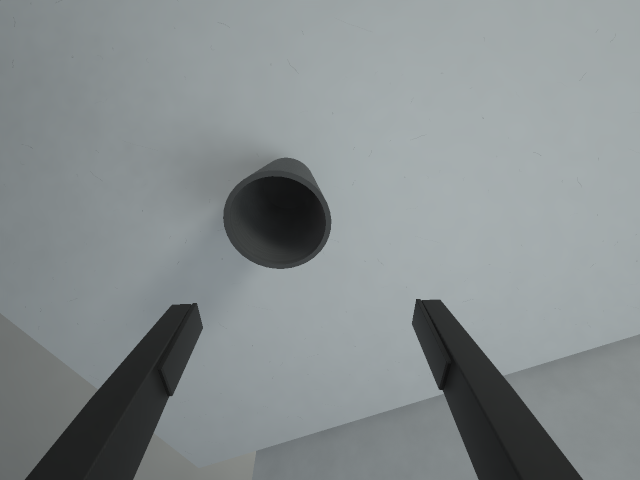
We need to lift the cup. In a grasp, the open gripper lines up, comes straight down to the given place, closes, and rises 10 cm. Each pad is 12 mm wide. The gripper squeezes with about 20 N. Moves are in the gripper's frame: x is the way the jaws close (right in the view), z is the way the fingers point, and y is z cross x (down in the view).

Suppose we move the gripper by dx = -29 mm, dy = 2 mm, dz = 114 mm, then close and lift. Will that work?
No

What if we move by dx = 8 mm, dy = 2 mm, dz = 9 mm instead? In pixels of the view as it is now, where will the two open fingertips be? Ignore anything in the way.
(230, 304) and (426, 300)

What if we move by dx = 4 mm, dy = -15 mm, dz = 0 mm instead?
(204, 281) and (431, 277)
